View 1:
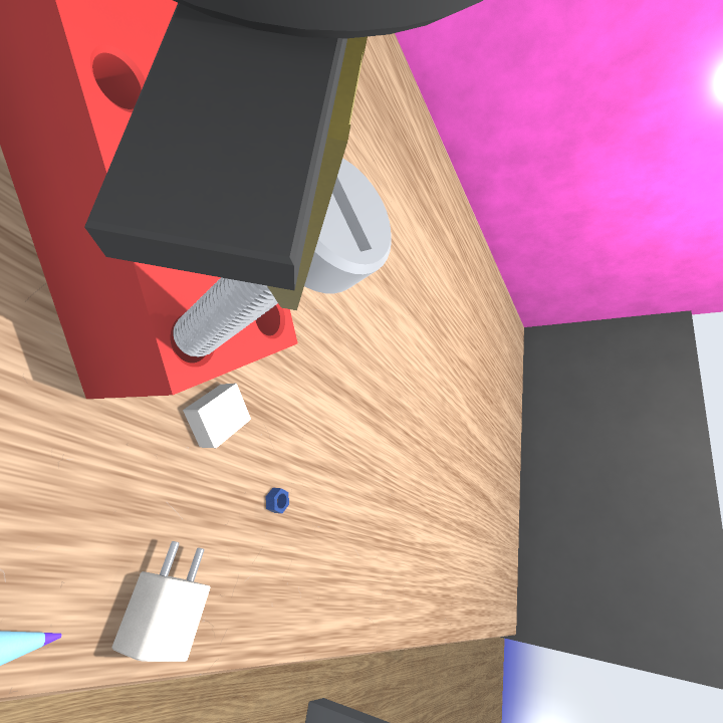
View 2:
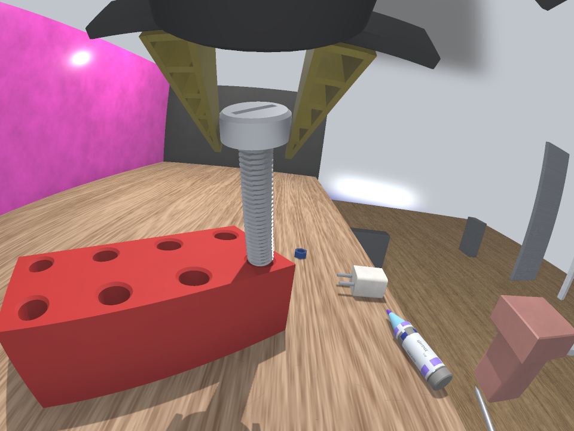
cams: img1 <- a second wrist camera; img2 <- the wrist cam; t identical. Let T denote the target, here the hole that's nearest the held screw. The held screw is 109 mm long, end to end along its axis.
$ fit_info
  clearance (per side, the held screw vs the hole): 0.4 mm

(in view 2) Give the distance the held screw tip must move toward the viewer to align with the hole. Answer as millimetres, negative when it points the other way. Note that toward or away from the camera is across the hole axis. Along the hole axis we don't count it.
-2.6

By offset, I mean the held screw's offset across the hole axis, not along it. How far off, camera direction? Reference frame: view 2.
2.6 mm too close to the camera.

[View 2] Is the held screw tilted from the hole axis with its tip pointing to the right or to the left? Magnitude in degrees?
Right, 6 deg

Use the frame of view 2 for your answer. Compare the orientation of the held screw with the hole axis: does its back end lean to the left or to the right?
Left

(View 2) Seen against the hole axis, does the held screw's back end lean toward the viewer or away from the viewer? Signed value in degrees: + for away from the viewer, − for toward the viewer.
-21

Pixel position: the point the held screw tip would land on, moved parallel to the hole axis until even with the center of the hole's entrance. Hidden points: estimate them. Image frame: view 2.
(259, 261)

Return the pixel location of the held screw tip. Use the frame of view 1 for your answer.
(194, 336)

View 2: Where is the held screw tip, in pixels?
(260, 257)

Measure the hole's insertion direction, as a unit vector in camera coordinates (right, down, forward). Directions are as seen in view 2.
[-0.12, 0.95, 0.29]

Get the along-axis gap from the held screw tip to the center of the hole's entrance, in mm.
3.4 mm

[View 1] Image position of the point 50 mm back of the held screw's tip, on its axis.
(247, 291)

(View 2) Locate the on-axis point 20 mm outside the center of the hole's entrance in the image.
(262, 235)

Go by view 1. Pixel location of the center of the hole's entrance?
(194, 339)

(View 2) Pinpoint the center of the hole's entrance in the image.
(260, 259)

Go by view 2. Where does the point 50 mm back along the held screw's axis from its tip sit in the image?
(257, 201)

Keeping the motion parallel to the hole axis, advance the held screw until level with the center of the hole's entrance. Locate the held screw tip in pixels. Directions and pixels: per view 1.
(189, 337)

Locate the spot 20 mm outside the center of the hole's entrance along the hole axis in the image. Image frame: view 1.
(225, 335)

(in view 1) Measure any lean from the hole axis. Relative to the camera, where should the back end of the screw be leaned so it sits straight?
Away from the camera

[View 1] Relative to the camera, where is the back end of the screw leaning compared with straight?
Toward the camera

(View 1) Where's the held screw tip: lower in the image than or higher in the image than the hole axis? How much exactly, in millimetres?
Higher, 1.5 mm
